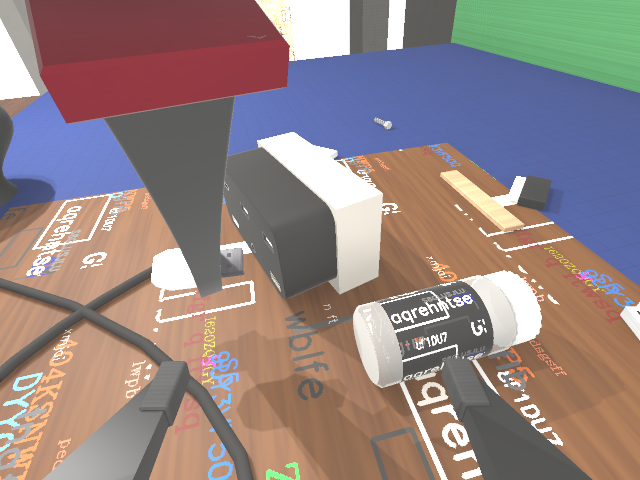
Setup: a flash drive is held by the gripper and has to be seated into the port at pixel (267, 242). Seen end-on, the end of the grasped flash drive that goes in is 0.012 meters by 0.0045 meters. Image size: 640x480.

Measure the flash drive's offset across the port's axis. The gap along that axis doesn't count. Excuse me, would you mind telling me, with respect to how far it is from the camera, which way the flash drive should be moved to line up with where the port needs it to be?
Farther from the camera
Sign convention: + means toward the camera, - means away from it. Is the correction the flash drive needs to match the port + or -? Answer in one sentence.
The correction is -.
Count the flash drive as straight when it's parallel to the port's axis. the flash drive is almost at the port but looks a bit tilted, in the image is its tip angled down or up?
its tip is angled down.
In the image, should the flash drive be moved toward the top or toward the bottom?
Top
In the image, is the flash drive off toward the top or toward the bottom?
Bottom
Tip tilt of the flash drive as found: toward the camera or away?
As found, the tip is tilted 17° toward the camera.
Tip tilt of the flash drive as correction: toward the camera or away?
As correction, the tip should be tilted 17° away from the camera.
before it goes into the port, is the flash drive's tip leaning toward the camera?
yes
